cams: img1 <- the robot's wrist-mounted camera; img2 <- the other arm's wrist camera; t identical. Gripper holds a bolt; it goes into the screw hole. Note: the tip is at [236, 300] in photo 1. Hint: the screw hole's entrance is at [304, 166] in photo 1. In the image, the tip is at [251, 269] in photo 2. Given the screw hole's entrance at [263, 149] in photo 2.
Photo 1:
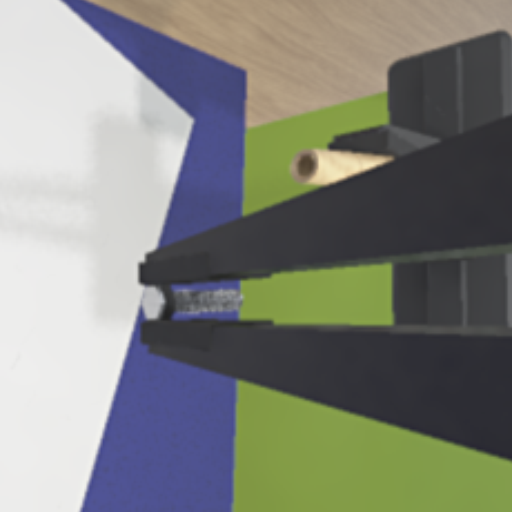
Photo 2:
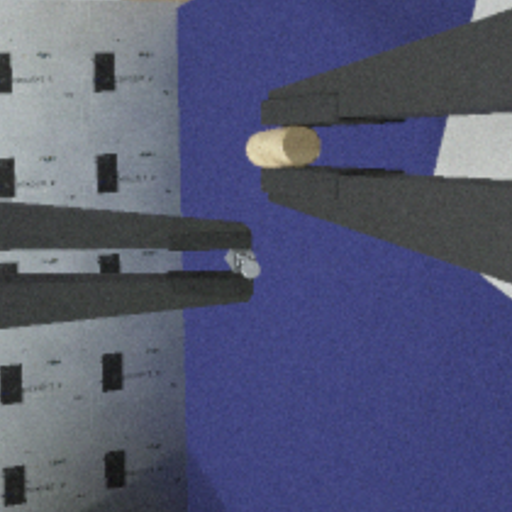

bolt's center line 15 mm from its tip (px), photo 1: [190, 301]
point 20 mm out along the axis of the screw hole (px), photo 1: [252, 161]
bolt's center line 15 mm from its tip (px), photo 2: [244, 262]
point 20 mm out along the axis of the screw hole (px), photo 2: [249, 150]
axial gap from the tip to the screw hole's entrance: 26.1 mm
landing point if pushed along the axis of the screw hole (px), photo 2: [270, 284]
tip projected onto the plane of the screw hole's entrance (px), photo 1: [304, 297]
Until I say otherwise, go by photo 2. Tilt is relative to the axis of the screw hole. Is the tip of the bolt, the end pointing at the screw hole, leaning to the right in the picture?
No
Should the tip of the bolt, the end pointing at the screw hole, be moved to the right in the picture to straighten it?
Yes
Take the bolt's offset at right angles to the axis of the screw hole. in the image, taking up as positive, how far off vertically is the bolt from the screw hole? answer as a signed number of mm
-38.3 mm
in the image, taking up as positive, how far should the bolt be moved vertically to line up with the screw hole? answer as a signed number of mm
+38.3 mm
